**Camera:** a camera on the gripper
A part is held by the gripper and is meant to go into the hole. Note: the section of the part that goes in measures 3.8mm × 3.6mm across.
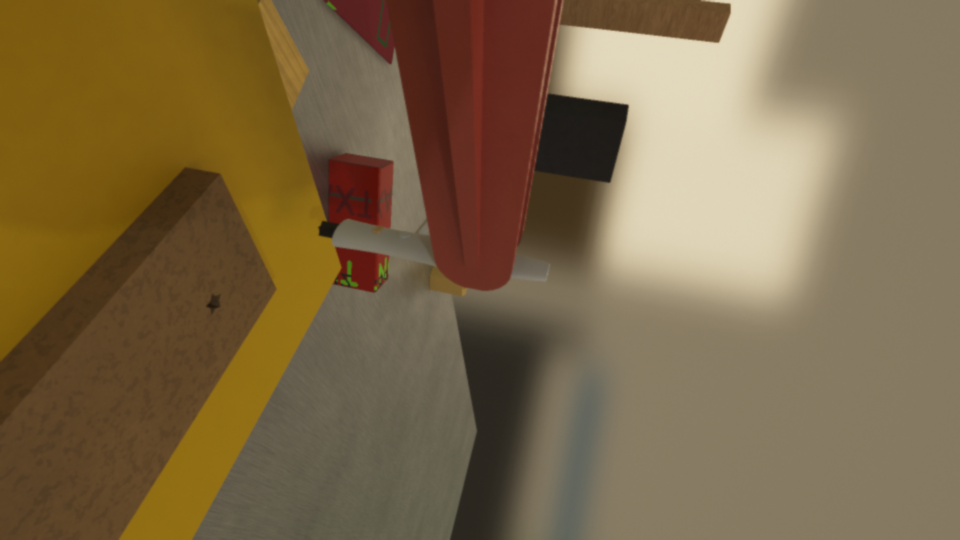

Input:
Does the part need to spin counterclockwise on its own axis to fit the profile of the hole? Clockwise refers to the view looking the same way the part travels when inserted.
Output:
yes
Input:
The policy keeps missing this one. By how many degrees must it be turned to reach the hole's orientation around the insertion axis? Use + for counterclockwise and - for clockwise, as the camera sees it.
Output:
21°
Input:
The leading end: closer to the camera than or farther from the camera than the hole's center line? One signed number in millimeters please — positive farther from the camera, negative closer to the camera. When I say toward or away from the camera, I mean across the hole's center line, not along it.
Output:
+21.4
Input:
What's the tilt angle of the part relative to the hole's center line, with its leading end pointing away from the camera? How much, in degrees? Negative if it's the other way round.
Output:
0
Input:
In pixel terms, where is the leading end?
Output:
(321, 228)
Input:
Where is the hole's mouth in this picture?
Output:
(214, 302)
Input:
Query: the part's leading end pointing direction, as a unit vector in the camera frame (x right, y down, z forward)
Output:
[-0.97, -0.19, 0.16]
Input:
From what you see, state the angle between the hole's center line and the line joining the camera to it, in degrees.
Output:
56
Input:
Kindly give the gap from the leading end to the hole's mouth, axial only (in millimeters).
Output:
8.1
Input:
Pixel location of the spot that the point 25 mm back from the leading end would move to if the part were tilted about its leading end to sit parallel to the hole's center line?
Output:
(420, 247)
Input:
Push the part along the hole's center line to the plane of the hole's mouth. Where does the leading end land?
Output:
(290, 222)
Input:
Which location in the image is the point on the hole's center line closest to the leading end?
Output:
(250, 311)
